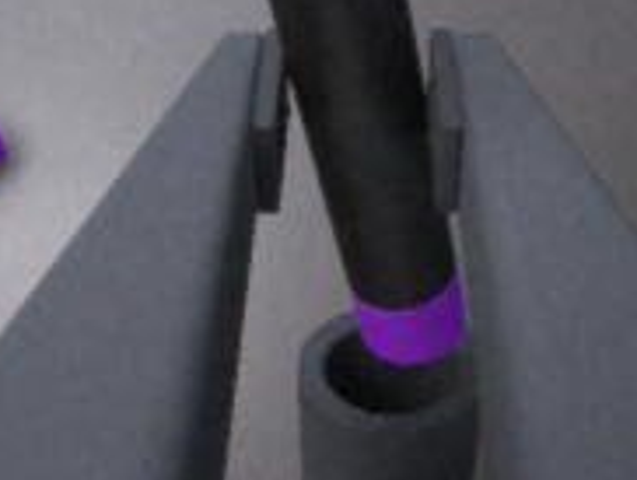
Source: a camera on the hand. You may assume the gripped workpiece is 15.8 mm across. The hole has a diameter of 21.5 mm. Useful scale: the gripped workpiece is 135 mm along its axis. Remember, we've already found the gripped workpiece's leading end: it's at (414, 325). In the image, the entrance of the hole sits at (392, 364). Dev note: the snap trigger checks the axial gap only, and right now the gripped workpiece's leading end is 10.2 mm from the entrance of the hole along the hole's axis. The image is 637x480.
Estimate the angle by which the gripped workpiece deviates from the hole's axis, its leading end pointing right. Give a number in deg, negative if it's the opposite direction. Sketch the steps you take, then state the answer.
Leading end at (414, 325)
50 mm back along its center line: (355, 70)
If it were straight, that would be at (426, 31)
The difference has a component of 69.1 px left
At about 8.07 px/mm, that's 69.1 / 8.07 = 8.6 mm
Its tail end leans asin(8.6 / 50) = 10° that way, so its leading end points right
So: 10
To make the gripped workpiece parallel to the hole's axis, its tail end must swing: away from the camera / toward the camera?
away
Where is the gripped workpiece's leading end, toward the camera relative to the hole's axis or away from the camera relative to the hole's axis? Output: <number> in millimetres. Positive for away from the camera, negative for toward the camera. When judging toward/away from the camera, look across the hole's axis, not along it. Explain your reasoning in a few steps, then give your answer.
Leading end at (414, 325), hole at (392, 364)
Gap along the axis ≈ 10.2 mm
Pushed straight in, it lands at (412, 372)
Its miss has a component of 7.2 px toward the camera
Scale that way ≈ 4.31 px/mm
Offset = 7.2 / 4.31 = 1.7 mm
So: -1.7
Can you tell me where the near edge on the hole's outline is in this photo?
(389, 412)
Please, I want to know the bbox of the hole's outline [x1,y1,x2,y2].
[324, 320, 459, 411]
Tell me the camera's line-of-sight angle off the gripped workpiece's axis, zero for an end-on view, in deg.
39
